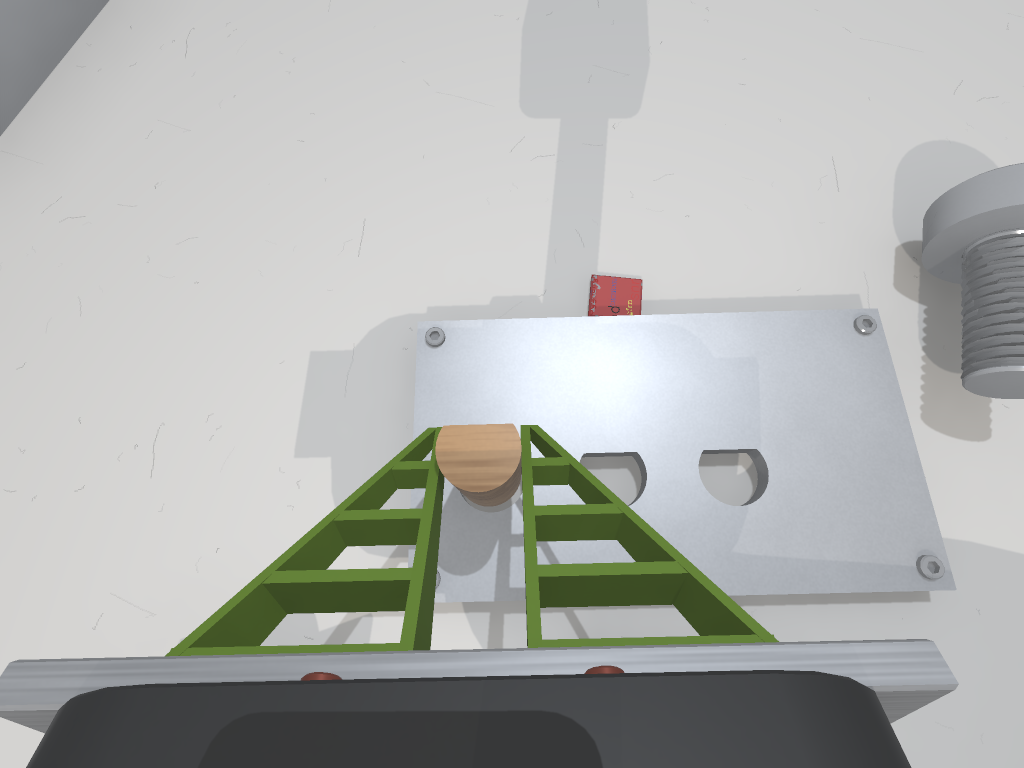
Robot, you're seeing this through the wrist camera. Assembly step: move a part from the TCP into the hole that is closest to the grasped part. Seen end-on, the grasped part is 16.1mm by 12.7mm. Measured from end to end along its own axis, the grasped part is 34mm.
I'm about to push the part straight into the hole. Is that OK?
Yes. It's lined up and straight, so guide it straight in.
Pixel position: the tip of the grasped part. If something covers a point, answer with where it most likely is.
(489, 473)
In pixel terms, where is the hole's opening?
(491, 477)
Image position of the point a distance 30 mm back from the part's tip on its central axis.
(480, 452)
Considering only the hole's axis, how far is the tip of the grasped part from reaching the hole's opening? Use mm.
Unclear from nearly end-on: about 0 to 13 mm. A side view would help.
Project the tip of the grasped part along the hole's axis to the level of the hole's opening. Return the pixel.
(491, 477)
